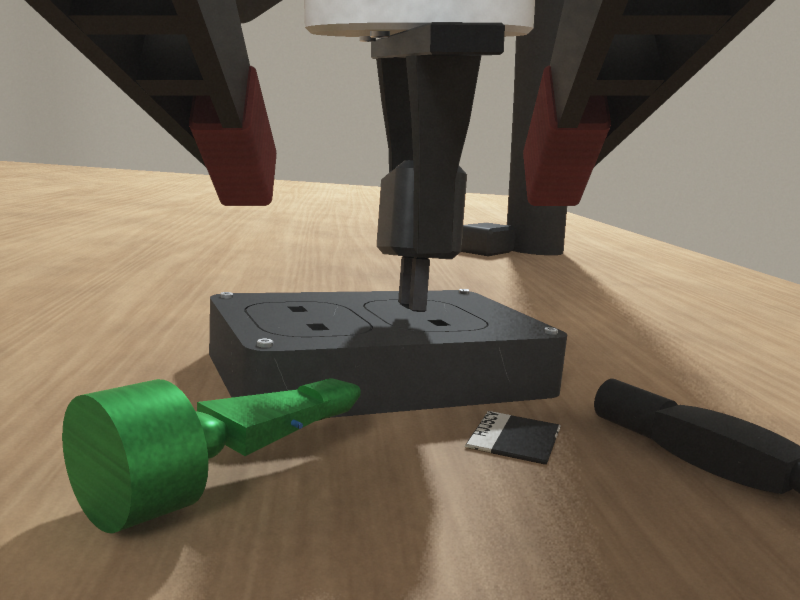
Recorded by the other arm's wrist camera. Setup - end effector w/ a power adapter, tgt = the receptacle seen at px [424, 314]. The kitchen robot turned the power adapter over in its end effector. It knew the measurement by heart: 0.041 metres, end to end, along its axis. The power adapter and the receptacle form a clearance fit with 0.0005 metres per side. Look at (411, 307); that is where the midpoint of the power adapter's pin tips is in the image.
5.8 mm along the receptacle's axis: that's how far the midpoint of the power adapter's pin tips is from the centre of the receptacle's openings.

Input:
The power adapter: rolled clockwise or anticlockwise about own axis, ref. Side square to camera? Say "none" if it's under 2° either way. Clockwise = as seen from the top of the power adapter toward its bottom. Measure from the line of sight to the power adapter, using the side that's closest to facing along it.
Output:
Anticlockwise
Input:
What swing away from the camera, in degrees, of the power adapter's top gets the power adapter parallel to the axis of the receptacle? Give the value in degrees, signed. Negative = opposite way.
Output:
-9
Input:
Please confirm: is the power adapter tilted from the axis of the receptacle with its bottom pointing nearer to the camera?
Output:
Yes
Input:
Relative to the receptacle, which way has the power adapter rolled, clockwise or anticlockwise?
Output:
Clockwise
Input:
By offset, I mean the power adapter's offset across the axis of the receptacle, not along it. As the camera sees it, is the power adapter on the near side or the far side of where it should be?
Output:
the near side
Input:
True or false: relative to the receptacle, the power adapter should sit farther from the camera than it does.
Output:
True
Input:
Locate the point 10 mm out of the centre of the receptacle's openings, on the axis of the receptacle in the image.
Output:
(426, 284)
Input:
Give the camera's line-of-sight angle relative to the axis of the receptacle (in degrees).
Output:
77
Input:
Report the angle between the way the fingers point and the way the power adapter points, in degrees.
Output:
15
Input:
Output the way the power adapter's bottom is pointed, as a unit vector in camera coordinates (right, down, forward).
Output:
[-0.07, 1.00, 0.07]
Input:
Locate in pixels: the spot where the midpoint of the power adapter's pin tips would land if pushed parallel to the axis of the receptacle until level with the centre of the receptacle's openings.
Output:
(409, 326)
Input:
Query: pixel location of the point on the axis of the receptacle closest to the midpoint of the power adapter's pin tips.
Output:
(425, 296)
